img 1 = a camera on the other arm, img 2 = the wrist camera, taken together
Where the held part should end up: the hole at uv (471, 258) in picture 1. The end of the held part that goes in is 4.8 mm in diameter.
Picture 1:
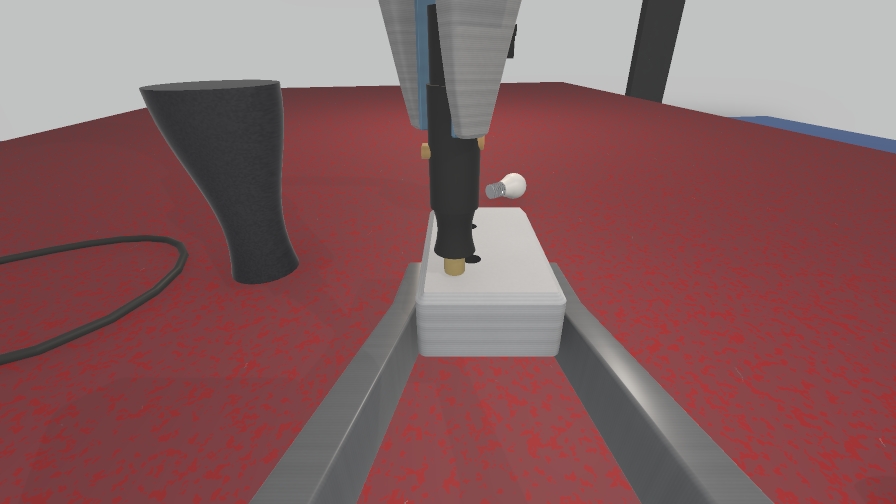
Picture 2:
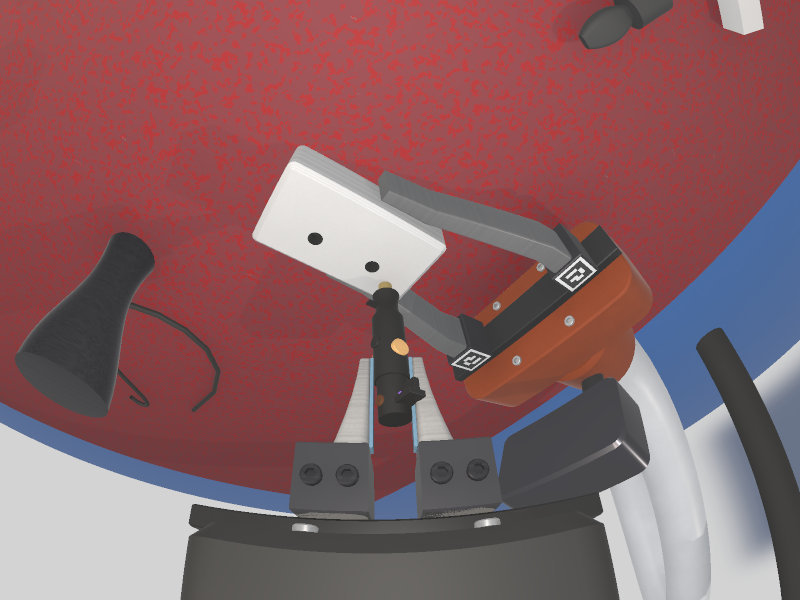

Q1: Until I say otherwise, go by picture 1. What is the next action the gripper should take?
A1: Swing the held part's tail end 2 degrees farther from the camera, pivoting on its tip. Move the held part 4.0 mm right and 8.2 mm farther from the camera. Then guide it straight in.
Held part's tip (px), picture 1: (454, 270)
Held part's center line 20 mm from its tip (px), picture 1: (454, 187)
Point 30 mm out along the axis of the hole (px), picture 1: (473, 135)
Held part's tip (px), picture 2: (385, 286)
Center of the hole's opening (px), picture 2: (372, 266)
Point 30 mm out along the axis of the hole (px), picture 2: (371, 333)
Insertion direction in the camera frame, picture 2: [-0.05, -0.70, 0.72]
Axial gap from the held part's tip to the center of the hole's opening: 1.0 mm
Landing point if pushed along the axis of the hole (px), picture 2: (385, 284)
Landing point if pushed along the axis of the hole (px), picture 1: (454, 274)
